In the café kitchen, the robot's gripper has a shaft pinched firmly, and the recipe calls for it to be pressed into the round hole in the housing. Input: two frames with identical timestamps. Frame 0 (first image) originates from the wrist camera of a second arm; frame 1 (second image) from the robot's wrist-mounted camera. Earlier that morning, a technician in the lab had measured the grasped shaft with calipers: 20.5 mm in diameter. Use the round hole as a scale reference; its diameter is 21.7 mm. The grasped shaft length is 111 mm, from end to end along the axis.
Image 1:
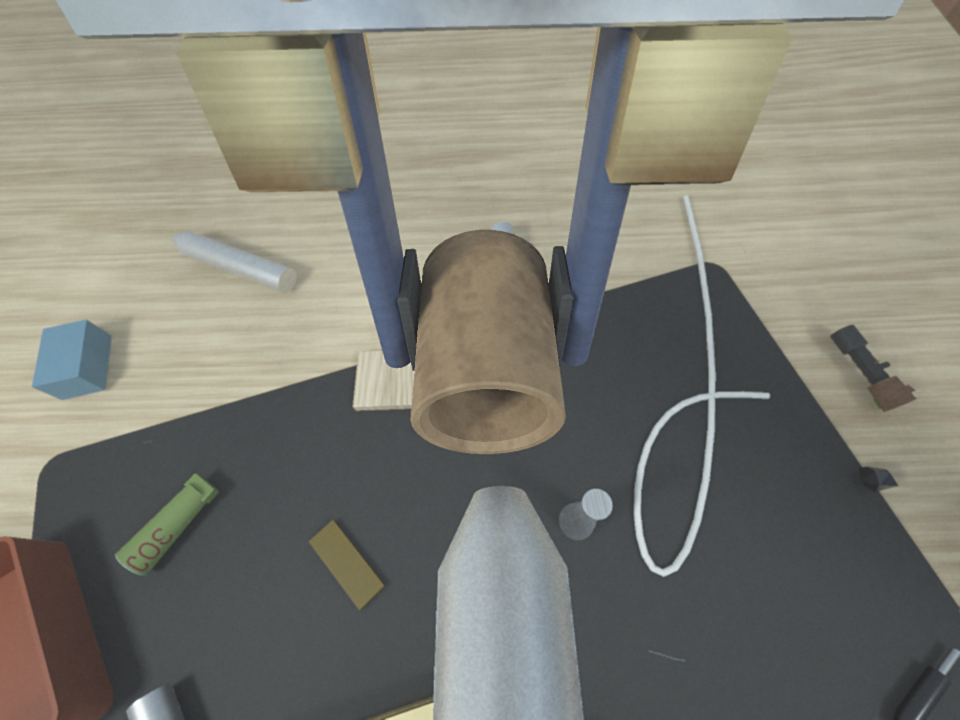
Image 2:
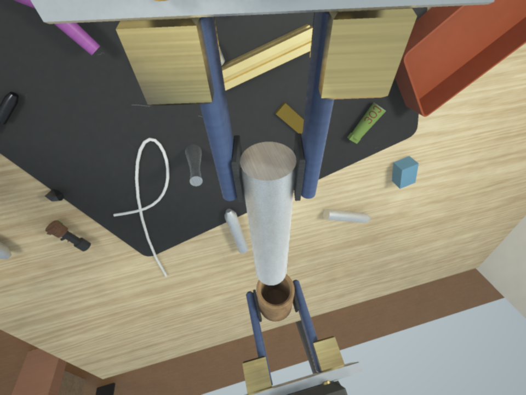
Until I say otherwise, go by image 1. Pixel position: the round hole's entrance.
(488, 424)
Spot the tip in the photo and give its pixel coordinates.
(499, 495)
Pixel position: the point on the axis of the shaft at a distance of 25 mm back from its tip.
(505, 665)
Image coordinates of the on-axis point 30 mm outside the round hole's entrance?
(492, 611)
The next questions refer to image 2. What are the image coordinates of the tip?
(271, 277)
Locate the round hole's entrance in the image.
(275, 288)
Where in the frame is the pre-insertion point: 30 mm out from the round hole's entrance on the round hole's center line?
(275, 272)
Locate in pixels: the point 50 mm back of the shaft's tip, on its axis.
(270, 242)
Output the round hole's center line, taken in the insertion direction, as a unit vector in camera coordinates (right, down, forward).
[0.04, 0.63, 0.78]
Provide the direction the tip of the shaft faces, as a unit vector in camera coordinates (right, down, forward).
[0.04, 0.63, 0.78]
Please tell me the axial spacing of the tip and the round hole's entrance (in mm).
11.5 mm
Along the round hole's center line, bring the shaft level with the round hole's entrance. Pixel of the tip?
(271, 283)
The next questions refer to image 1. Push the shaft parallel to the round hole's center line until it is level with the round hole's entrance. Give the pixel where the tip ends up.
(497, 434)
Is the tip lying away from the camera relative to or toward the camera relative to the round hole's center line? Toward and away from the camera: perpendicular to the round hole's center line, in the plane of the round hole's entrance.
Away
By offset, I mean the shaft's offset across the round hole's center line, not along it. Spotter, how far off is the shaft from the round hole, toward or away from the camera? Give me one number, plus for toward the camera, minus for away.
-4.6 mm
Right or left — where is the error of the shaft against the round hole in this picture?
Right
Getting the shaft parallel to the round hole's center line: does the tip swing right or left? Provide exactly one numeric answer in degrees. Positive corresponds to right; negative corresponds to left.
0.0
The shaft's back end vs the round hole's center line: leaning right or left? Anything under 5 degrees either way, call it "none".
none
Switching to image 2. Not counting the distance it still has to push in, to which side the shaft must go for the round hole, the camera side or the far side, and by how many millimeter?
To the camera side, 4.0 mm.
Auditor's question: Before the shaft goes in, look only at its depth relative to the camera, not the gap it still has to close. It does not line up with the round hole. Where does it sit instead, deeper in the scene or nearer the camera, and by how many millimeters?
Deeper in the scene, 4.0 mm
